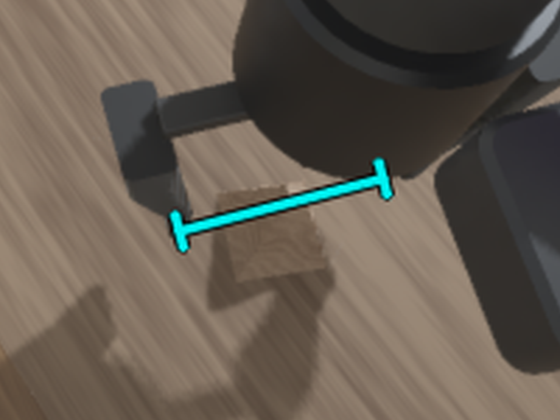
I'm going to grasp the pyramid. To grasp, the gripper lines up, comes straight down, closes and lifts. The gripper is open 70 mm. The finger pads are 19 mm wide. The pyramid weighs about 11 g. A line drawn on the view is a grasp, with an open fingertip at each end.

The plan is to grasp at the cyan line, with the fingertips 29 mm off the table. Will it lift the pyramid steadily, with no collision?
Yes
